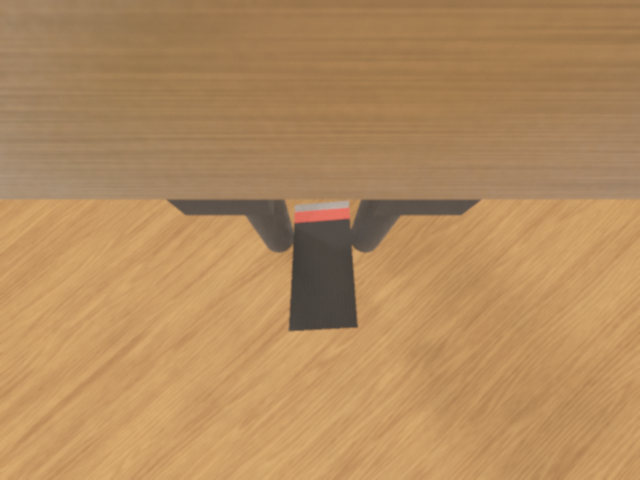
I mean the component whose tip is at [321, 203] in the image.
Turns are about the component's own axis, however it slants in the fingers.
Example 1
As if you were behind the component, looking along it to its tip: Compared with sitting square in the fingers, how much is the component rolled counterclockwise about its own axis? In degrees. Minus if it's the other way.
6.5
